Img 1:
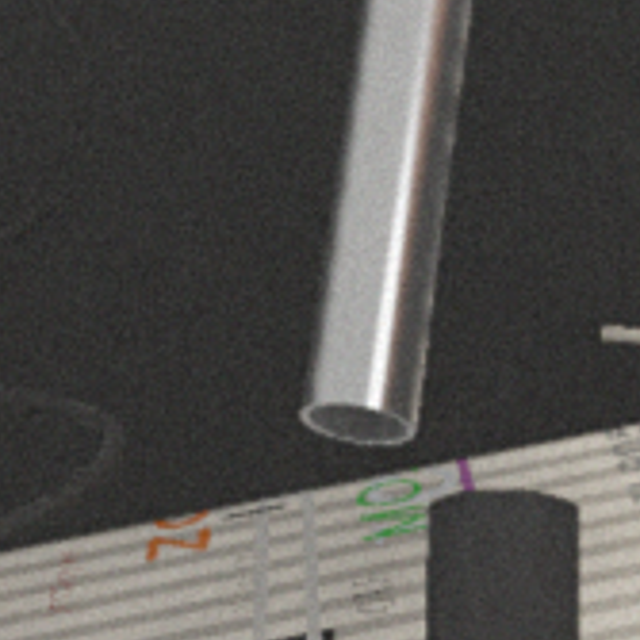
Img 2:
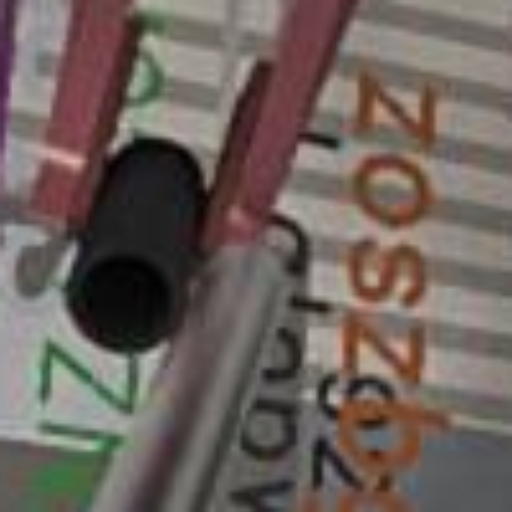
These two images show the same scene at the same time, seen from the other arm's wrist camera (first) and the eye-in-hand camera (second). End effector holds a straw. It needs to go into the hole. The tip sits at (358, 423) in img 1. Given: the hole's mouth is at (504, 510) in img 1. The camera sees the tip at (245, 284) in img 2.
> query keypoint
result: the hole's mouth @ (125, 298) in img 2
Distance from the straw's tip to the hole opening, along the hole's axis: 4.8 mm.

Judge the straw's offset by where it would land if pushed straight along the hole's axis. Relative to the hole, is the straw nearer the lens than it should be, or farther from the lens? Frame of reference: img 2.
Nearer
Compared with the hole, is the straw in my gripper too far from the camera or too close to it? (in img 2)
It's too close to the camera.
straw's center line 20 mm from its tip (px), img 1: (391, 182)
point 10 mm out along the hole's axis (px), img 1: (506, 391)
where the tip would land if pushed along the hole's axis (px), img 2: (247, 267)
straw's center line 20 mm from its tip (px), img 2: (213, 363)
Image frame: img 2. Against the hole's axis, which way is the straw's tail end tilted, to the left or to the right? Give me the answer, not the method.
left
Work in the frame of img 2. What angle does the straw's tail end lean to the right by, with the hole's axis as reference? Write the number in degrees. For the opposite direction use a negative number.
-6
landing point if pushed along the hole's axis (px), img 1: (356, 484)
